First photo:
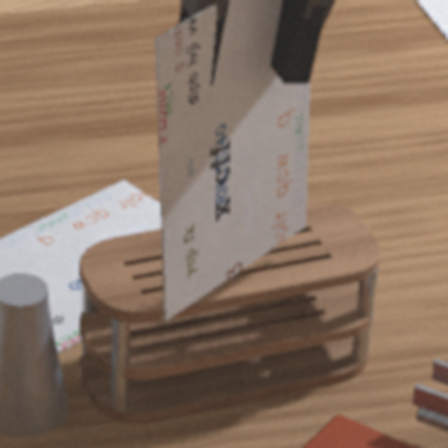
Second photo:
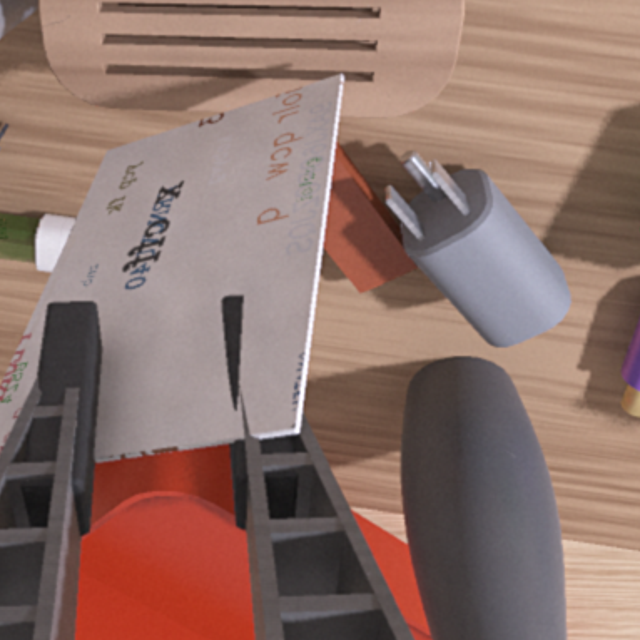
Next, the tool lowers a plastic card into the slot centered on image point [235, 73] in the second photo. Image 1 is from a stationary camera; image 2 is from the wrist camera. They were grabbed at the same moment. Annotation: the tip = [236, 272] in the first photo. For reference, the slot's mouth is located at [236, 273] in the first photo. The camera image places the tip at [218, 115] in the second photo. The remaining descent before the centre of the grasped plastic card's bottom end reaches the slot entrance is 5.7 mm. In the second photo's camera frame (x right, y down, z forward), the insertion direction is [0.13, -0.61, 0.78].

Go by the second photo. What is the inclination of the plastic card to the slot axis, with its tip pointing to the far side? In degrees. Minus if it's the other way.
-4

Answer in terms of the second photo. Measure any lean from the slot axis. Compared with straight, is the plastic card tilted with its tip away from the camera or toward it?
It's tilted with its tip toward the camera.

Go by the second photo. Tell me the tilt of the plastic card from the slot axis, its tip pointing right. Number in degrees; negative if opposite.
4

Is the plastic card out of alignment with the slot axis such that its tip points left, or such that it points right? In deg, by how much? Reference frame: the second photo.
4 degrees right

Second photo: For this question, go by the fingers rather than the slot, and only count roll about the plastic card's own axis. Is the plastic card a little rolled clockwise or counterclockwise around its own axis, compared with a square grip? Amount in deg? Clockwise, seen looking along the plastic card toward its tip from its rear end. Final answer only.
25 degrees counterclockwise

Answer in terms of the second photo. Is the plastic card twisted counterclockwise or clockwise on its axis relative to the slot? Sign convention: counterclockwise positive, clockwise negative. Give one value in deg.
25

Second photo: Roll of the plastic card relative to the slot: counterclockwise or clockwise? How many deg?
25 degrees counterclockwise

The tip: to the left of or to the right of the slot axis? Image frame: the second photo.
Left

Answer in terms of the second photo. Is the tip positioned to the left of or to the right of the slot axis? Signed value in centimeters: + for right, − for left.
-0.2

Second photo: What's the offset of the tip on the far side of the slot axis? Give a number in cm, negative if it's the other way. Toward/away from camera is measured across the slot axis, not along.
0.7

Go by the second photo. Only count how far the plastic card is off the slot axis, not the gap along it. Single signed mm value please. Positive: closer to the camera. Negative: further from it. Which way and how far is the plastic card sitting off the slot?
-7

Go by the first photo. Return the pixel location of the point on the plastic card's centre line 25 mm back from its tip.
[236, 197]

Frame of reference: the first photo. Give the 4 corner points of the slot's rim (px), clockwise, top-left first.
[140, 289], [328, 253], [331, 257], [143, 294]

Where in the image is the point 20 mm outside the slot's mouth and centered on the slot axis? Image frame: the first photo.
[240, 211]

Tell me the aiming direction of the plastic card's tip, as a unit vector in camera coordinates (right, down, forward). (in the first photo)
[0.01, 0.67, 0.74]

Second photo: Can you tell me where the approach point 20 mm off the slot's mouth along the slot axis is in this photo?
[227, 122]

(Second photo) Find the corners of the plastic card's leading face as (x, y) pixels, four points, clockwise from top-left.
[112, 148], [335, 75], [336, 79], [114, 151]

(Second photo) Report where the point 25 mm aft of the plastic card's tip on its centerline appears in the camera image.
[195, 188]

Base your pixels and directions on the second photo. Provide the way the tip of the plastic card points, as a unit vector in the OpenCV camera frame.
[0.20, -0.65, 0.74]

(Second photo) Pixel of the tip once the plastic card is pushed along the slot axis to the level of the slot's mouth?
[220, 102]

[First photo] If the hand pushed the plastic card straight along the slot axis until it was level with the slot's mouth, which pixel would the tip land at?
[235, 289]

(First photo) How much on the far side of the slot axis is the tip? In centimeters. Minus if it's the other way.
-0.8

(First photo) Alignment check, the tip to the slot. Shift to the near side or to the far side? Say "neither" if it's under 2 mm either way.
Far side
